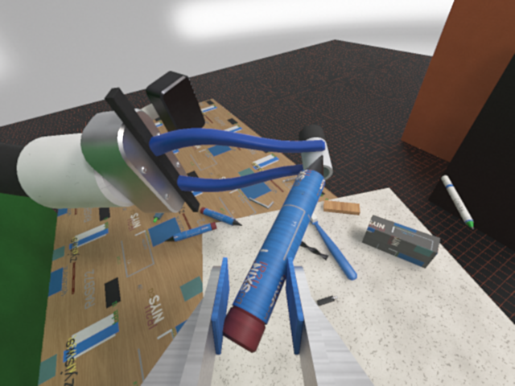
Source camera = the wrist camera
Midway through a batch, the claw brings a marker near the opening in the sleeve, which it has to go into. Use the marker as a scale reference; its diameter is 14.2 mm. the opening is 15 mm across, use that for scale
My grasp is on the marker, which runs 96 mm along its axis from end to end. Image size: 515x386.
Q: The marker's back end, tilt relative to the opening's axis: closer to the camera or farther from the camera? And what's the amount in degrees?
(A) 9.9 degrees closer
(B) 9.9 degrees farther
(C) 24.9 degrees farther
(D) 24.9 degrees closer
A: A

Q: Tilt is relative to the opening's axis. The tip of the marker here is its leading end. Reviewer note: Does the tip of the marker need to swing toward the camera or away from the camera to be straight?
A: The tip needs to swing 9.9° toward the camera.

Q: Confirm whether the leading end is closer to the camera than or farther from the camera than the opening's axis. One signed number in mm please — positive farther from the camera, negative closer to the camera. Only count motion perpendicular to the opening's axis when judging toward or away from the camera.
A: -30.0

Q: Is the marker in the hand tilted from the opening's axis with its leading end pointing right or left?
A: Right

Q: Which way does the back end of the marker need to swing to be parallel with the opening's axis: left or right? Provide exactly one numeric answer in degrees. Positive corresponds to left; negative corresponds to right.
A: -24.6

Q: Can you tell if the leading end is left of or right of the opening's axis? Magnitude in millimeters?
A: 4.3 mm right

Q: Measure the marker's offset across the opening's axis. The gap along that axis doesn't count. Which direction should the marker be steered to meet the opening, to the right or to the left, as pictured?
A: It should be steered to the left.
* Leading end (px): (322, 155)
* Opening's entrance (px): (318, 173)
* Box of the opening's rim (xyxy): [307, 166, 329, 180]
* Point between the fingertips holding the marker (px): (257, 273)
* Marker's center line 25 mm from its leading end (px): (306, 189)
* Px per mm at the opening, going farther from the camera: 0.9
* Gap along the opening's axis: 11.5 mm
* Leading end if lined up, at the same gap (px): (321, 187)
